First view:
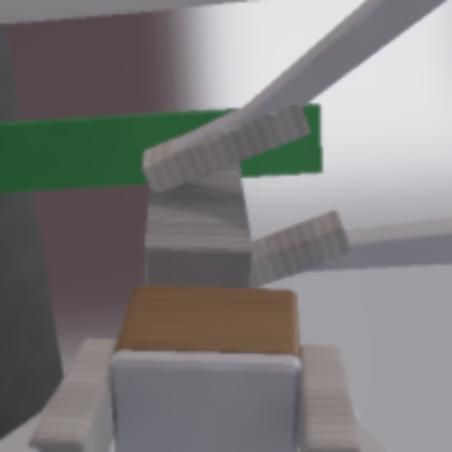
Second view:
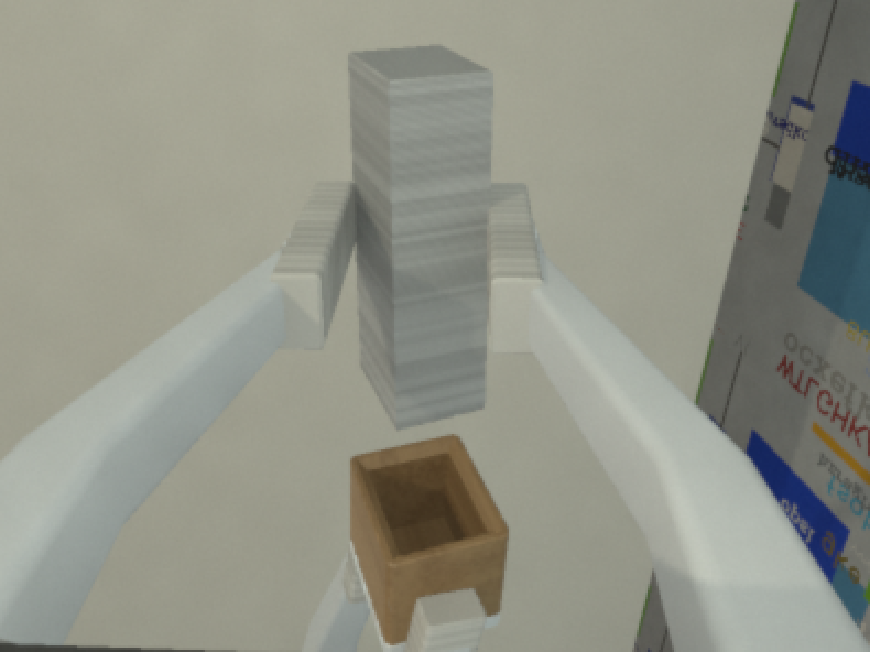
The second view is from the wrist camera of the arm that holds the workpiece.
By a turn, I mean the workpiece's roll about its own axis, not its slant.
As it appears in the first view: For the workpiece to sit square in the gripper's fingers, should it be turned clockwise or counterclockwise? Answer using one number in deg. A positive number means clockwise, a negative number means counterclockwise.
-24

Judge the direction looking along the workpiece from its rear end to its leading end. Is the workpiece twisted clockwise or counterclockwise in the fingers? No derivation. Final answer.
counterclockwise
